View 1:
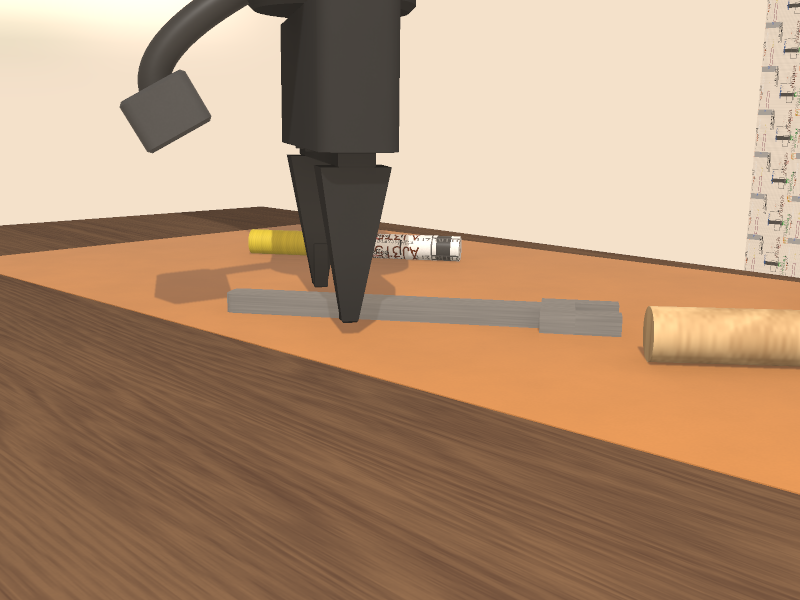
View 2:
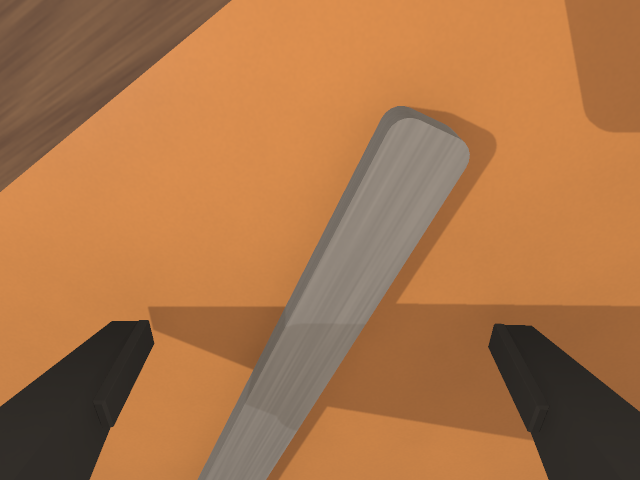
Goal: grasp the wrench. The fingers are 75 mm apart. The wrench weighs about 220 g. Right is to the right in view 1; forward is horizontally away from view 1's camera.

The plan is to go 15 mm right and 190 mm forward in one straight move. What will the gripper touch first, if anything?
The wrench
